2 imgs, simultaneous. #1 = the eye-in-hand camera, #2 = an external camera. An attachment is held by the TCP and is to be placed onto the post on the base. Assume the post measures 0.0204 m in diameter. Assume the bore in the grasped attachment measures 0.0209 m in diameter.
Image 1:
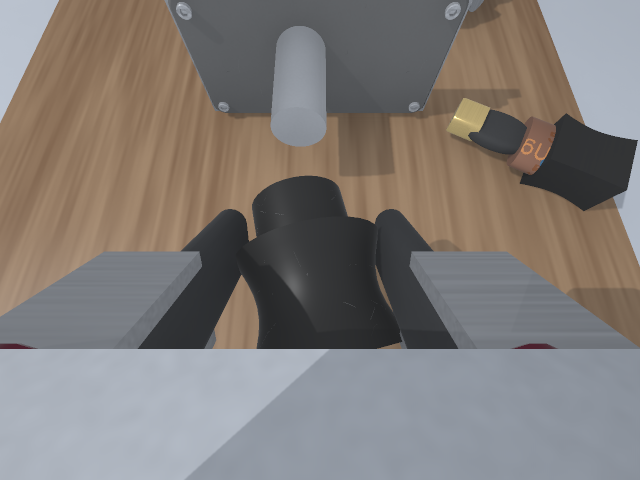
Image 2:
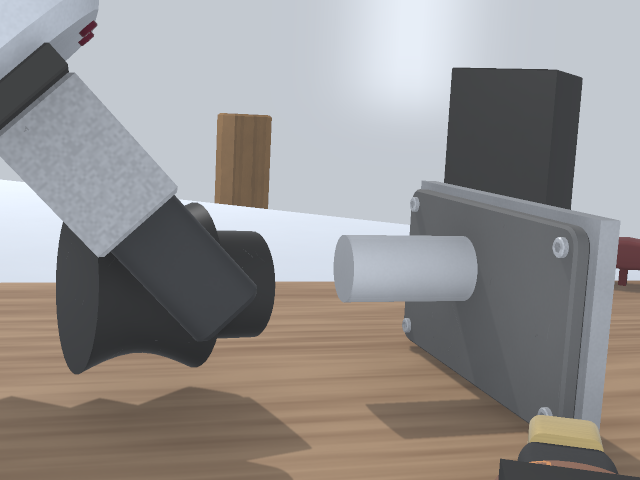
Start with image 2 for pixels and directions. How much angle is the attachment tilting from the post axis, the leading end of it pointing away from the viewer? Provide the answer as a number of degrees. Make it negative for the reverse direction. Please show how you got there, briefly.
If it were straight, the attachment would be seen about 78° from end-on
It's seen about 65° from end-on
Its tail end leans 78 - 65 = 13° toward the viewer, so its leading end points away from the viewer
Answer: +13
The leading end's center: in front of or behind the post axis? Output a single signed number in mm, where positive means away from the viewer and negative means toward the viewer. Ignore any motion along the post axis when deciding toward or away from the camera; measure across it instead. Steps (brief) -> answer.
Image 2: leading end at [252, 284], post at [343, 268]
Image 1: leading end at [297, 202], post at [298, 128]
Let g be the gap along the axis, d the offset away from image 2's camera, and s the offset downward in image 2
s ≈ 4.6 mm
In image 2 it looks 26.8 mm out along the axis: 0.95 g + 0.3 d = 26.8
In image 1 it looks 0.3 mm across the axis (right is positive): -0.96 d + 0.28 s = 0.3
Solving: g = 27.9 mm, d = 1.0 mm
Answer: +1.0
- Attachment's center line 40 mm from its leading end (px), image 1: [323, 316]
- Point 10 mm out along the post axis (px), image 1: [297, 151]
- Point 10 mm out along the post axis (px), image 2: [311, 268]
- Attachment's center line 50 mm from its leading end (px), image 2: [81, 285]
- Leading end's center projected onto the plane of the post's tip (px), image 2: [342, 283]
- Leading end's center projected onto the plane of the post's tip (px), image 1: [299, 137]
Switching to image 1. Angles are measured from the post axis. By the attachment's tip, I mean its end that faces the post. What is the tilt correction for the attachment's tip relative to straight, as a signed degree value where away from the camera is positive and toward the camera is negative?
-4°
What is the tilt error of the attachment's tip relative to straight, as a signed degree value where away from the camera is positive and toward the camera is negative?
+4°
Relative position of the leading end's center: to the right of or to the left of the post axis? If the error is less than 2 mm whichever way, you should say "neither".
neither
